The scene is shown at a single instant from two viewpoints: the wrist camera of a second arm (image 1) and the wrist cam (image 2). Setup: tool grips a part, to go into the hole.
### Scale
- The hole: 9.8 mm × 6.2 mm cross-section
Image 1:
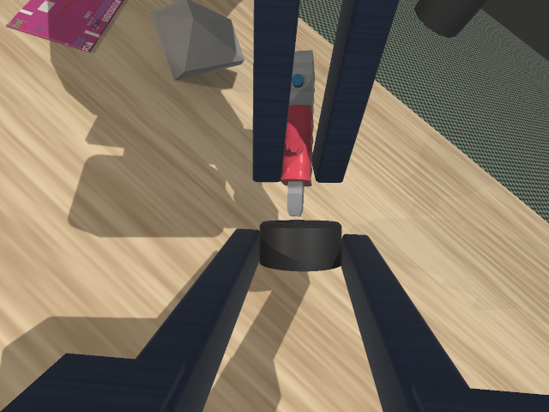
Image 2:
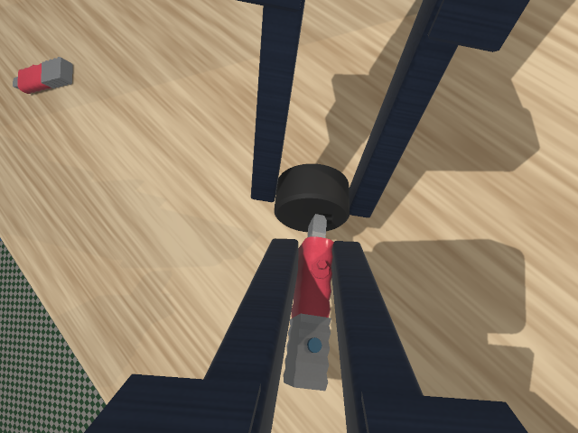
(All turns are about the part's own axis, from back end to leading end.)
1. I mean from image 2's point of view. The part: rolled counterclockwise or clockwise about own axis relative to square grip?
Clockwise
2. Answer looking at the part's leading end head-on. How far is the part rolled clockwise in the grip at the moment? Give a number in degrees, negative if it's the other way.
-15
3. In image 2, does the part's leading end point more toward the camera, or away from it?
Away
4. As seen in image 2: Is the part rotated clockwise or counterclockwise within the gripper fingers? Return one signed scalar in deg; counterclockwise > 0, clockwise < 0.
-15
